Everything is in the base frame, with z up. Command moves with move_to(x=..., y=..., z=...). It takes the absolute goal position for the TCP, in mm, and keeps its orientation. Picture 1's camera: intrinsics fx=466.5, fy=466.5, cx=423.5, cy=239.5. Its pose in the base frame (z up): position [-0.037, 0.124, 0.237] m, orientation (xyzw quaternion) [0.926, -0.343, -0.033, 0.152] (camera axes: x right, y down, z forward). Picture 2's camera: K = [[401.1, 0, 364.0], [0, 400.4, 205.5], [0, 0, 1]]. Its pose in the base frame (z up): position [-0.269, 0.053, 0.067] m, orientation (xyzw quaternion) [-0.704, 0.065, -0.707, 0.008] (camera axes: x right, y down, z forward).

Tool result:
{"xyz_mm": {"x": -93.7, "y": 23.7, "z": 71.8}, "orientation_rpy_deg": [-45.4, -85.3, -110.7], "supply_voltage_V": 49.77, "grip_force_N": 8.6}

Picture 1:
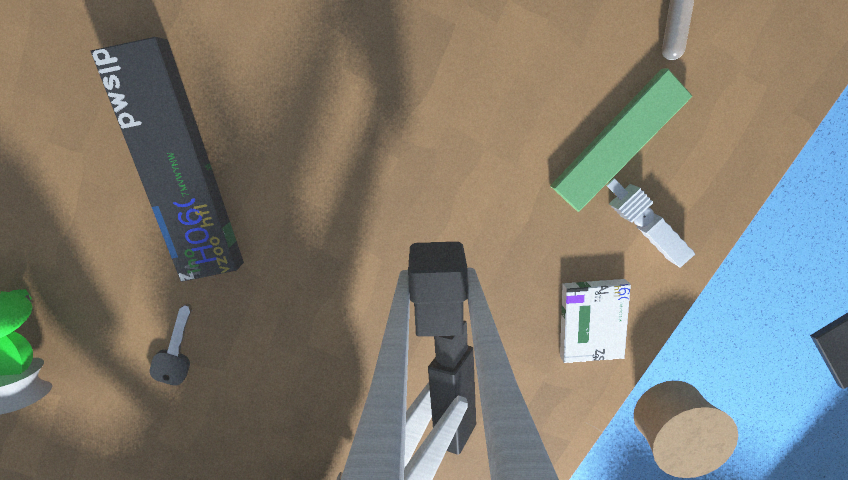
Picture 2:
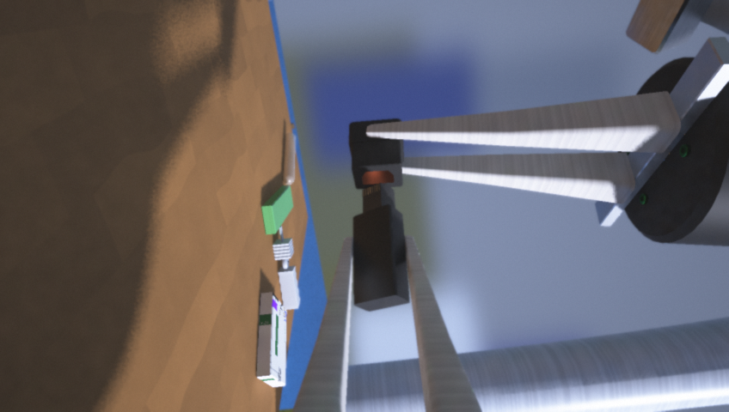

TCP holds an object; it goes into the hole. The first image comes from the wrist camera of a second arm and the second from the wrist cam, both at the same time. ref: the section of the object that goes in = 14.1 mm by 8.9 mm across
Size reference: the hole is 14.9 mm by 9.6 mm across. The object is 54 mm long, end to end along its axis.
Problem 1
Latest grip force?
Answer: 8.6 N
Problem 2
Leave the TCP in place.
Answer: move_to(x=-93.7, y=23.7, z=71.8)
